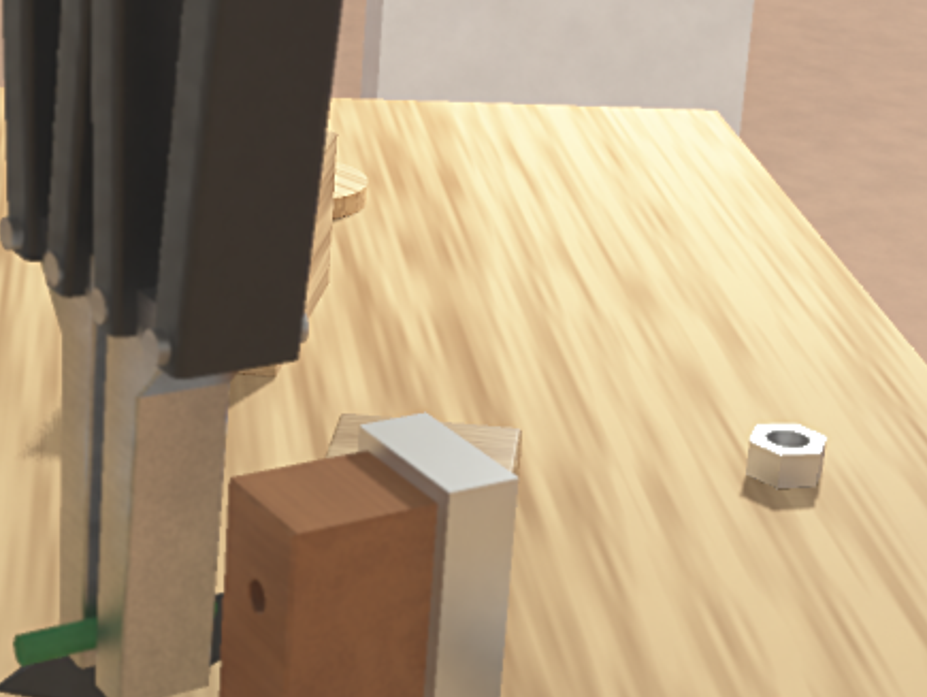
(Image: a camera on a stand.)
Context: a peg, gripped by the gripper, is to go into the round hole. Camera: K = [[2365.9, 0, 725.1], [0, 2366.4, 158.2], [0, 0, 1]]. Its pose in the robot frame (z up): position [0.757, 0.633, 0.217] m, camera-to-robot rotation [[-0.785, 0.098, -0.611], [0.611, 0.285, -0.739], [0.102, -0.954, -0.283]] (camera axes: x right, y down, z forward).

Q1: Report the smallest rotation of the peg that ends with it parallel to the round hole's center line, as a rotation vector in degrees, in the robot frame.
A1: [0, 0, 0]
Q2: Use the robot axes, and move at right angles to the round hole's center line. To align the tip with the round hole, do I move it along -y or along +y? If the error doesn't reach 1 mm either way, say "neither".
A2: neither
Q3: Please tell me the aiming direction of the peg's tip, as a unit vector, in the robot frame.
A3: [-1.00, 0.00, 0.00]
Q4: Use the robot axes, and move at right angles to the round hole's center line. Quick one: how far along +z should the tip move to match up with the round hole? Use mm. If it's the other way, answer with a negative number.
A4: 0
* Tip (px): (215, 605)
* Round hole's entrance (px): (256, 596)
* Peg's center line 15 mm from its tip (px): (112, 628)
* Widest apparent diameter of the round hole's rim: 34 px
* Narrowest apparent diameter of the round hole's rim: 15 px
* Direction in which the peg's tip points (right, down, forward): [0.78, -0.10, 0.62]
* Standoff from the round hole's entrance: 6 mm
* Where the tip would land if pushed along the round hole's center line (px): (256, 595)
